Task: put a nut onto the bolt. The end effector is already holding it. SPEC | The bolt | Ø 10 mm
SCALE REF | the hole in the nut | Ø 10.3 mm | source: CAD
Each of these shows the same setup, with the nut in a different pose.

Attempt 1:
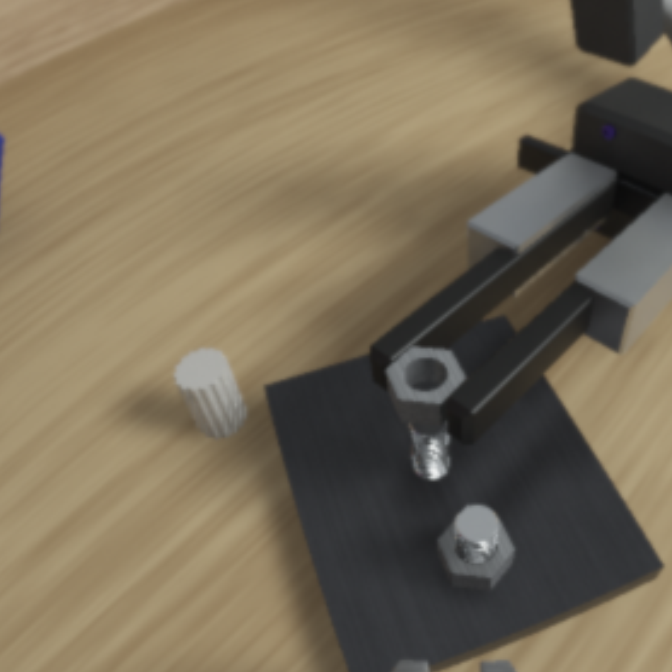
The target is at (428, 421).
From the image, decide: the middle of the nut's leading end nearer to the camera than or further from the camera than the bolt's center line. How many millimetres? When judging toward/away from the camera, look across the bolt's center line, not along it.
0 mm
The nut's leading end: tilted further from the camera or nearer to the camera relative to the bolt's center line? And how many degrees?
0°
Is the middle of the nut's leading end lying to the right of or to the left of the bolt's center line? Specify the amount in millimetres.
0 mm
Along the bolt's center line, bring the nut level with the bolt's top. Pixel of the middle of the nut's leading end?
(428, 421)
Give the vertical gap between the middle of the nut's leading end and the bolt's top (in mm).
9 mm

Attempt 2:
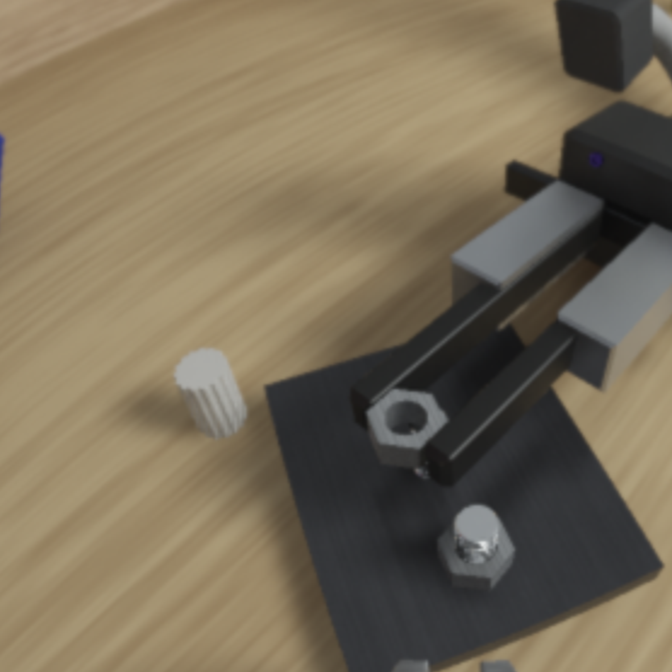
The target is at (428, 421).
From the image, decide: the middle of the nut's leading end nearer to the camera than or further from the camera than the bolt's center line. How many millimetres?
nearer, 7 mm
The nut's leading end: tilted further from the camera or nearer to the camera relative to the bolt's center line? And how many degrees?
nearer, 1°
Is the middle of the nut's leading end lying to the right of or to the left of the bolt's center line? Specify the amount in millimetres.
left, 6 mm
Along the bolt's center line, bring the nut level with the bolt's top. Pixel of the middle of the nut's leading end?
(407, 444)
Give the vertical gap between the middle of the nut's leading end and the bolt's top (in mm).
2 mm

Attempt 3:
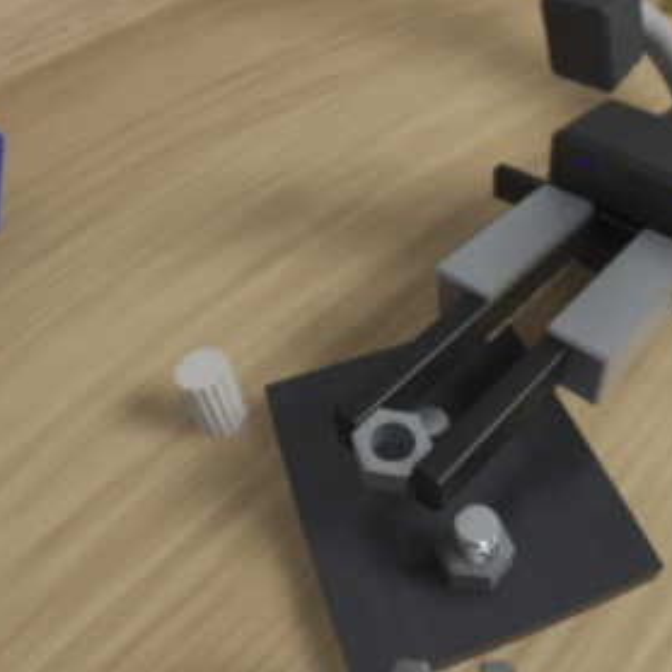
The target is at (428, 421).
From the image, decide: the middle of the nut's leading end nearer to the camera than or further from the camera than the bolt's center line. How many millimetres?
nearer, 12 mm
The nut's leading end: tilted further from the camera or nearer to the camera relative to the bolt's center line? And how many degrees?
further, 6°
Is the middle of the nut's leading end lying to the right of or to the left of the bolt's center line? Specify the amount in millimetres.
left, 10 mm
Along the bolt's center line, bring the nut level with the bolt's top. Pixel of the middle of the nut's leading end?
(392, 467)
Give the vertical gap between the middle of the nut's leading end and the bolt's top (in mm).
3 mm

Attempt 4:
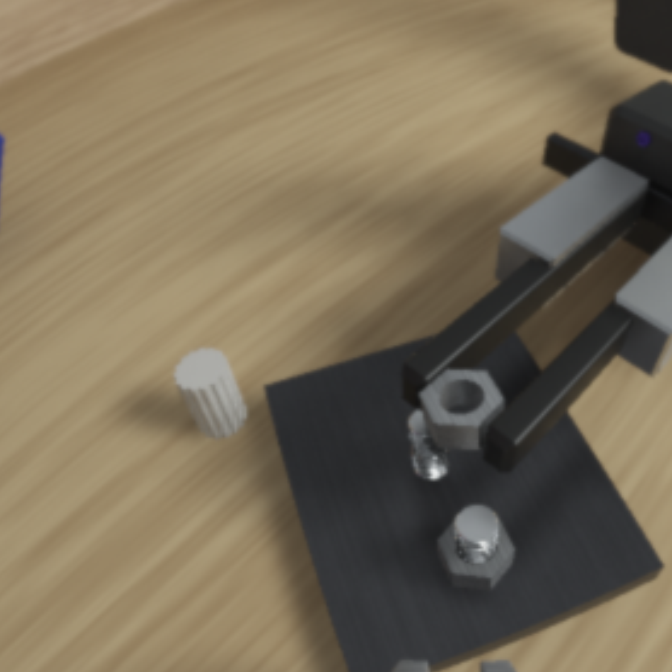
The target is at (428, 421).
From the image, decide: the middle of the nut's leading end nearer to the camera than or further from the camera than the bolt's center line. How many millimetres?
nearer, 8 mm
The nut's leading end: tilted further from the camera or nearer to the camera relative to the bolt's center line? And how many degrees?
nearer, 3°
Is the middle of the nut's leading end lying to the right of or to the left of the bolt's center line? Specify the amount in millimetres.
right, 8 mm
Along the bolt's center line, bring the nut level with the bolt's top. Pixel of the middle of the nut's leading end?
(463, 448)
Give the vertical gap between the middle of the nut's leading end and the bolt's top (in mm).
11 mm
